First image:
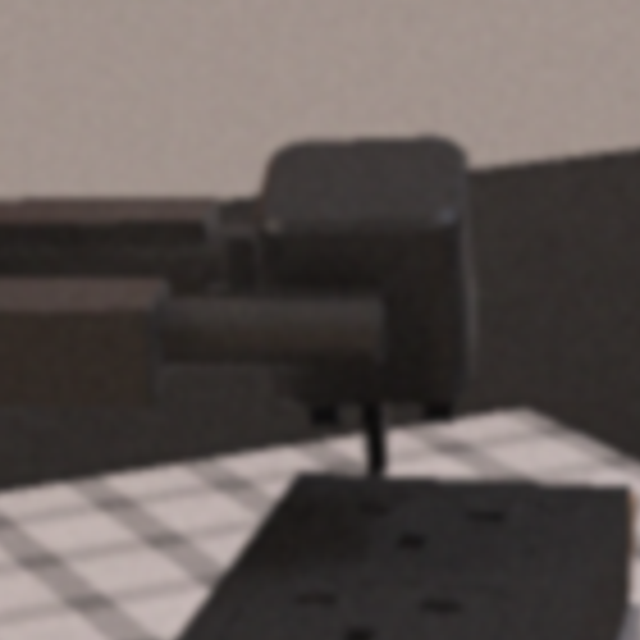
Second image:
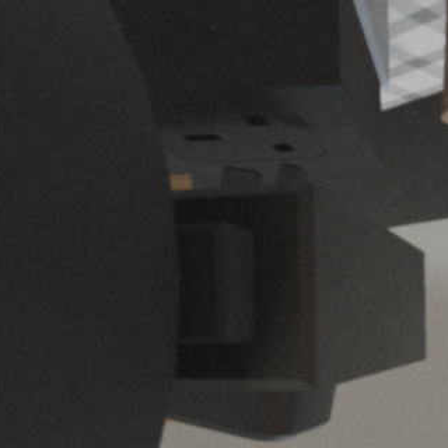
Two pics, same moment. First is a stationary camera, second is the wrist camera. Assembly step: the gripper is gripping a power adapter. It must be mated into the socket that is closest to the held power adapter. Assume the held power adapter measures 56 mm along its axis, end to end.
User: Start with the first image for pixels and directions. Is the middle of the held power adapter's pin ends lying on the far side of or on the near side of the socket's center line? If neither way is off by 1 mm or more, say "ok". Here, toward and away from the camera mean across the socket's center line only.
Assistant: far side

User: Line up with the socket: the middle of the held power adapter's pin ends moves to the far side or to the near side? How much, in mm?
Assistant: 15 mm to the near side

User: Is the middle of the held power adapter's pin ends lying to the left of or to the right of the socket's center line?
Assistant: left

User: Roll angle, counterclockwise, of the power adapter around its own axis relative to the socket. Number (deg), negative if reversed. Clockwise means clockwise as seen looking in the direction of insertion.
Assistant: 7

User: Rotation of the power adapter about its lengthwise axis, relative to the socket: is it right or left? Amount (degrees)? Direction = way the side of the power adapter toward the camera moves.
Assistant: 7° right

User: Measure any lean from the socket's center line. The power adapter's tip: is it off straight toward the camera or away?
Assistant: Away, by 12°.

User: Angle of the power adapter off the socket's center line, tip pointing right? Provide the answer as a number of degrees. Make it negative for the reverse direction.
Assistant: 2

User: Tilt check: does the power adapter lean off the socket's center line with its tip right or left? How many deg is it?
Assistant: 2° right
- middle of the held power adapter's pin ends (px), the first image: (380, 445)
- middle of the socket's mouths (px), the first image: (419, 528)
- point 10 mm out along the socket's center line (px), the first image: (418, 477)
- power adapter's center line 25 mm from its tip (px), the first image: (372, 329)
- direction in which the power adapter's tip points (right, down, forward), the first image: [0.10, 0.91, 0.41]
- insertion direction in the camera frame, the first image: [0.04, 0.97, 0.22]
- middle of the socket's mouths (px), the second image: (231, 136)
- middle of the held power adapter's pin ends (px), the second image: (273, 174)
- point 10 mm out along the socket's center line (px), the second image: (232, 177)
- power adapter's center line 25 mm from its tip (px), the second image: (253, 282)
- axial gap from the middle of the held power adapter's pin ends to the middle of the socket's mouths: 12 mm
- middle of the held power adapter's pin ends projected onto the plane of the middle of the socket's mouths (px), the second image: (272, 122)
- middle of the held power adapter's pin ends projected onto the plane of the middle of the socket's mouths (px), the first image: (381, 505)
